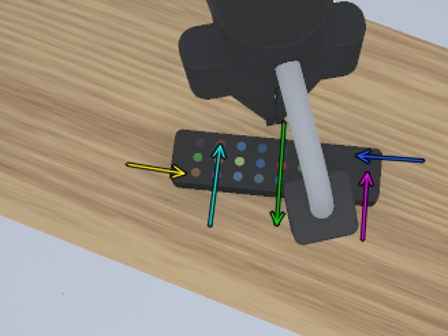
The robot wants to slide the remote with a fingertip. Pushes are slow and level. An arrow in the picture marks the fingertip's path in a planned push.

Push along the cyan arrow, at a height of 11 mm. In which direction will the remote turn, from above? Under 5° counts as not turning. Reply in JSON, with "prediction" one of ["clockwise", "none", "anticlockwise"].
{"prediction": "clockwise"}
